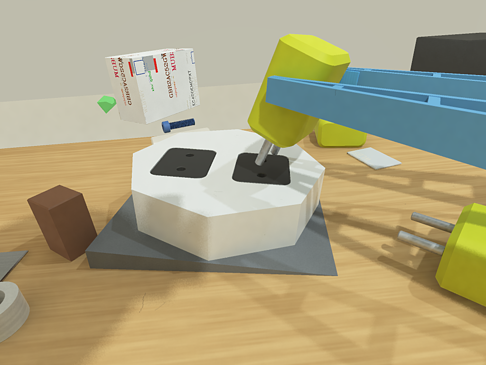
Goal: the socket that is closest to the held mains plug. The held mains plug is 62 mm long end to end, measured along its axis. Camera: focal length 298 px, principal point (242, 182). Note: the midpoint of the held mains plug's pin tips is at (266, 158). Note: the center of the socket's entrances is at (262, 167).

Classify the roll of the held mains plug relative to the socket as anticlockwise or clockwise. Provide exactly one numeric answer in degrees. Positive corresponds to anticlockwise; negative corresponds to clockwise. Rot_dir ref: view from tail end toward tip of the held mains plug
-25
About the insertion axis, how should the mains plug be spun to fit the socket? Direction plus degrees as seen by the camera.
CCW 25°
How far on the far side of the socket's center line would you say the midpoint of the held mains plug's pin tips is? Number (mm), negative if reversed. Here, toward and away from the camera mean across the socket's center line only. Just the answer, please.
-2
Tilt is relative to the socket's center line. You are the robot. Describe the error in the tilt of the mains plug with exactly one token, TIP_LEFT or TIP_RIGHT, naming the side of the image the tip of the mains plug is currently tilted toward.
TIP_LEFT
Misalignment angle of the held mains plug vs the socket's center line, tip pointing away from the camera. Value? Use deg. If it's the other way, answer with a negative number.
6
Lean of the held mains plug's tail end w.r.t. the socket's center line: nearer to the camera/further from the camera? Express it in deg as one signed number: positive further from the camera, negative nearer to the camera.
-6
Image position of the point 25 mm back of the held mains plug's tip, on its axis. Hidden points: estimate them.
(285, 118)
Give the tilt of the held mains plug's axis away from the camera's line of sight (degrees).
61
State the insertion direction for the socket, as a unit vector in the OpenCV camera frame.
[-0.04, 0.87, 0.48]
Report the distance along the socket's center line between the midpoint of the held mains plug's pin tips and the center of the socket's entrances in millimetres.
6 mm
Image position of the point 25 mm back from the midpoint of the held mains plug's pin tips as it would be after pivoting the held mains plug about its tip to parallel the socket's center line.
(270, 113)
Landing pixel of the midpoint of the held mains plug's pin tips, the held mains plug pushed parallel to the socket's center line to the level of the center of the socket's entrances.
(265, 168)
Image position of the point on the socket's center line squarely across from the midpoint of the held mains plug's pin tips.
(263, 157)
